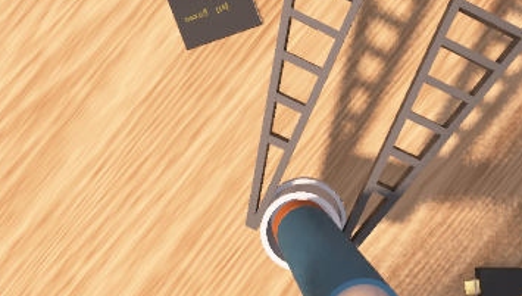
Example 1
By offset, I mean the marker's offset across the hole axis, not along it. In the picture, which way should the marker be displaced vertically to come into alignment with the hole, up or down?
Down
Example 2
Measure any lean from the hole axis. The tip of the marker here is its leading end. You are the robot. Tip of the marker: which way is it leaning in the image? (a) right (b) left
b
